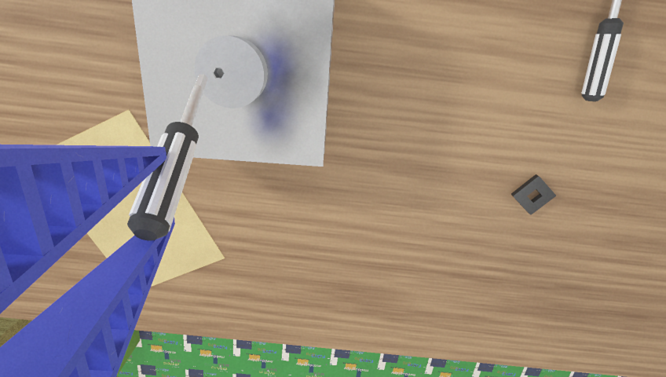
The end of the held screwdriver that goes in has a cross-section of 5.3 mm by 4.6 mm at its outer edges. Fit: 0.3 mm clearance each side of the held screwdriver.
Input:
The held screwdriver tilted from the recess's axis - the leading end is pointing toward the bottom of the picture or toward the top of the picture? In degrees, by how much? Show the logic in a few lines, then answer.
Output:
Leading end at [202, 77]
50 mm back along its center line: [177, 146]
If it were straight, that would be at [159, 91]
The difference has a component of 59.4 px toward the bottom of the picture
At about 2.55 px/mm, that's 59.4 / 2.55 = 23.3 mm
Its tail end leans asin(23.3 / 50) = 28° that way, so its leading end points toward the top of the picture
Answer: up, 28°

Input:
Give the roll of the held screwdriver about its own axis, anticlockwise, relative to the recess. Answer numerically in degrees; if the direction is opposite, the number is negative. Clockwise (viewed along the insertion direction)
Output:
1
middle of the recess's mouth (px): [218, 73]
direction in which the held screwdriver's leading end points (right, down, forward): [0.00, -0.79, 0.62]
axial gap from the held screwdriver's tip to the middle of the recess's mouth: 22.7 mm
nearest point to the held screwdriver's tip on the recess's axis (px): [205, 77]
